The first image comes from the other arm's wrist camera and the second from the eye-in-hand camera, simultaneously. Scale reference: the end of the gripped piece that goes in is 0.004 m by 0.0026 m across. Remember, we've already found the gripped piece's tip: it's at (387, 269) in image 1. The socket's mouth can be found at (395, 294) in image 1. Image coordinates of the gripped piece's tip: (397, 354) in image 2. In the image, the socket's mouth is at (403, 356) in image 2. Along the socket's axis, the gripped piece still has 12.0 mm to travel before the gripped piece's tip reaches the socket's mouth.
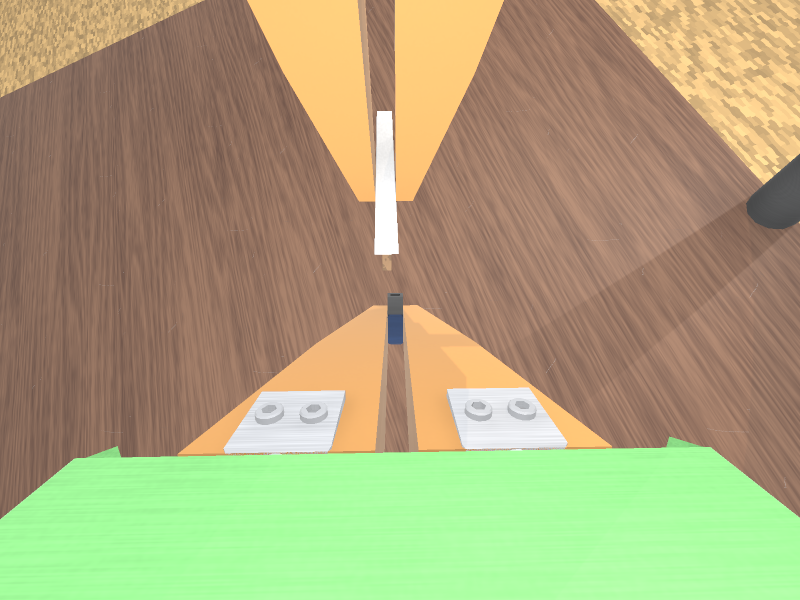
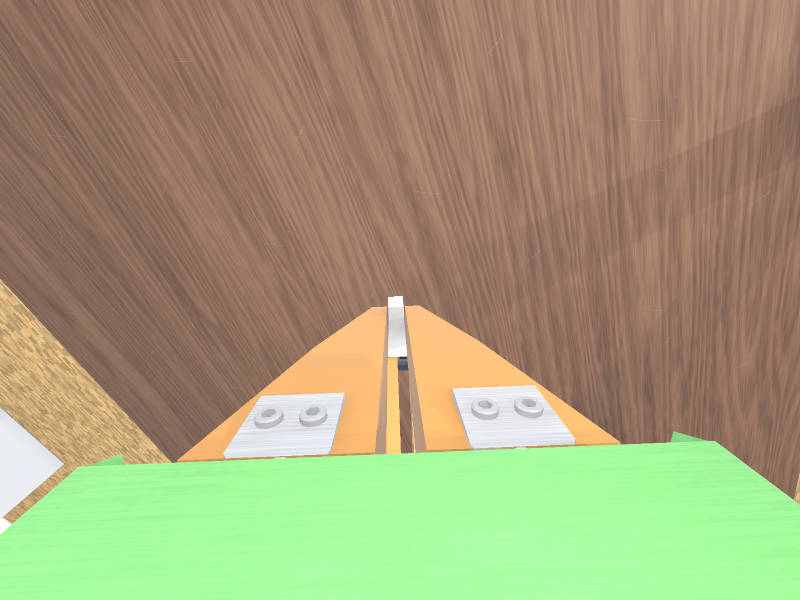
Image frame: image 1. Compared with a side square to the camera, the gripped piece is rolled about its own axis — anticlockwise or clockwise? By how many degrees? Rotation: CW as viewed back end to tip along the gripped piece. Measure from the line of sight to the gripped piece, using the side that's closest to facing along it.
Unclear from this view: somewhere between 20° clockwise and 31° anticlockwise. A closer look or another angle would help.
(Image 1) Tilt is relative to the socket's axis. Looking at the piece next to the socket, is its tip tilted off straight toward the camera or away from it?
Its tip is tilted off toward the camera.
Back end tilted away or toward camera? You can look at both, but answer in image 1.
away
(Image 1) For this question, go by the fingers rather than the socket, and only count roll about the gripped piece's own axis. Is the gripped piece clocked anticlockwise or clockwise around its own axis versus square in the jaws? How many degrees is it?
Hard to tell from this view: somewhere between 26° clockwise and 9° anticlockwise. I'd look again from closer, or from another side.
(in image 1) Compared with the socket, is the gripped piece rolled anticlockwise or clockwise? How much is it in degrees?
Hard to tell from this view: probably between 31° clockwise and 4° anticlockwise. A closer look or another angle would help.
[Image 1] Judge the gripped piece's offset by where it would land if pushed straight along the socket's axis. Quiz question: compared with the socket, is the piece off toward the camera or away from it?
Toward it
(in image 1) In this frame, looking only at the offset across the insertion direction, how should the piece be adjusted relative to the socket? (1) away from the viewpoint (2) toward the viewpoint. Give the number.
1
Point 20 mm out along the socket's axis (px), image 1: (394, 250)
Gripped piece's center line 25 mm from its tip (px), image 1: (386, 209)
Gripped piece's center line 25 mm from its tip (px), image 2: (396, 336)
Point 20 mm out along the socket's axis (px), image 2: (403, 346)
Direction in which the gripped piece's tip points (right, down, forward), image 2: [0.00, 0.48, 0.88]
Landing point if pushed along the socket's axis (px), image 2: (397, 359)
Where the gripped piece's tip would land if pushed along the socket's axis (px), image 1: (387, 296)
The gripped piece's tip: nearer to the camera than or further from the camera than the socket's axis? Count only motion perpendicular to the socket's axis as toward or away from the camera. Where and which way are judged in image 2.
Nearer
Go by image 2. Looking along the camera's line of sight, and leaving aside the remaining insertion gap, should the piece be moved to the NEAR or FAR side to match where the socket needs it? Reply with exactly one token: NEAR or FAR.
FAR
